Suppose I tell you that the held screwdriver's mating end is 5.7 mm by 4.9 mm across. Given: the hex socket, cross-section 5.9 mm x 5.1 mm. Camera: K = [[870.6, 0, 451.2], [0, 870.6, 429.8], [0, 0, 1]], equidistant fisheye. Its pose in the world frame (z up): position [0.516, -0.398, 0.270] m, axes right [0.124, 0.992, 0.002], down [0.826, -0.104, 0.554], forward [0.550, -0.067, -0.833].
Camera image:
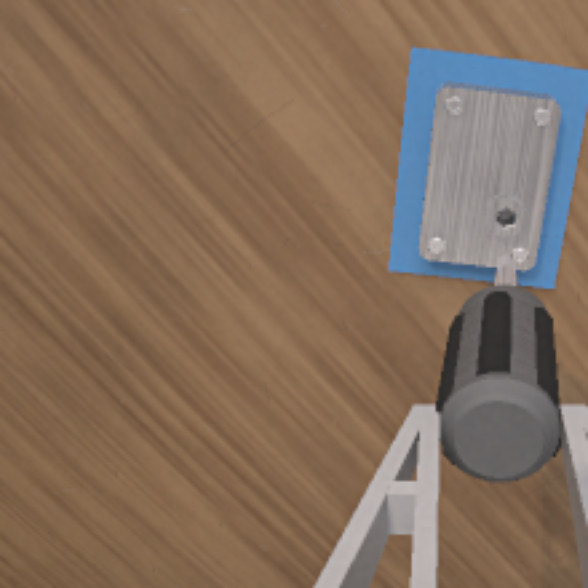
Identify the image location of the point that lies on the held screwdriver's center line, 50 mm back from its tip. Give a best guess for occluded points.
[503, 338]
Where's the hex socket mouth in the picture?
[506, 218]
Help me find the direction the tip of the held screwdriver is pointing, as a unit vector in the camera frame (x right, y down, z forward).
[0.07, -0.51, 0.86]
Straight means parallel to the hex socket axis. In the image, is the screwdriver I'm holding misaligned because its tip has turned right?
Yes
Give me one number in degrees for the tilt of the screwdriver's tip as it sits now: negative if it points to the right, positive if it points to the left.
-3.5°
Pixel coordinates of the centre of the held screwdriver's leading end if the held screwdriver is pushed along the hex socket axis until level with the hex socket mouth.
[500, 225]
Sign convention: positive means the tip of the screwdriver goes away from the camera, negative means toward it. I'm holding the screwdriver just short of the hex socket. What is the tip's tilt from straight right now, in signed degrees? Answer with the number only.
3.9
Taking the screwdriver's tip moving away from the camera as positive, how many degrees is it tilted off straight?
3.9°
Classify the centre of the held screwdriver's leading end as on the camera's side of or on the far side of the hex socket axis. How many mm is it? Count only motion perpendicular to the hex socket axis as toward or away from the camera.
far side, 1.9 mm
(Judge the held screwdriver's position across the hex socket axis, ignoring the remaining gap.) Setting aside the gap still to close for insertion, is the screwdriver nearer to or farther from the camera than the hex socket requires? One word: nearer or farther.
farther
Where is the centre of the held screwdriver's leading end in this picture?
[506, 263]
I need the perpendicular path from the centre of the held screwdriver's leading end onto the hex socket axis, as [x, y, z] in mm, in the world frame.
[-2.0, 1.9, 0.0]
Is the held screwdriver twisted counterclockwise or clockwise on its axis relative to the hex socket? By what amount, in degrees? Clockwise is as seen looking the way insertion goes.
Can't tell exactly from this view: probably between 1.0° counterclockwise and 38.0° counterclockwise. I'd look again from closer, or from another side.
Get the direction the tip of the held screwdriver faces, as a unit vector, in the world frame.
[0.06, 0.07, -1.00]
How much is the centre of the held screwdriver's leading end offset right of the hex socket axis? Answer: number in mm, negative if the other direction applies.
-2.0
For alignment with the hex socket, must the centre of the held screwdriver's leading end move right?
yes
